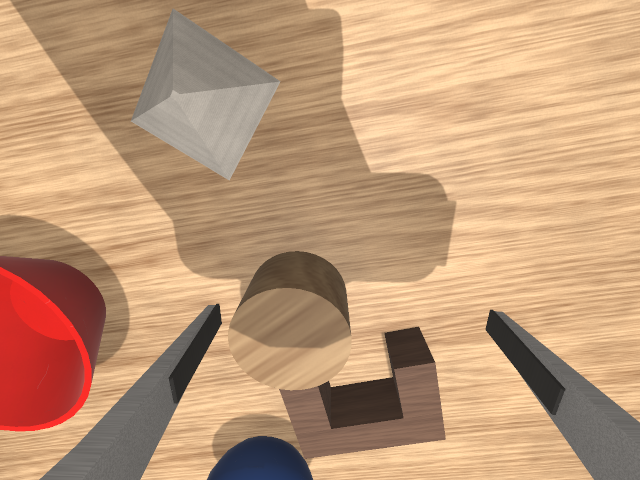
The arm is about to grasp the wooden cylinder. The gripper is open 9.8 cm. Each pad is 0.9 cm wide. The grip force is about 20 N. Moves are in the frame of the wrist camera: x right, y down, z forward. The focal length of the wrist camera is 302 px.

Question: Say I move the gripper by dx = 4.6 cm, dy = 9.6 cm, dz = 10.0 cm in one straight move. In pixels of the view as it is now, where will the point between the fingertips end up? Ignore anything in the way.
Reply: (403, 417)

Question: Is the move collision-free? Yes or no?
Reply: No
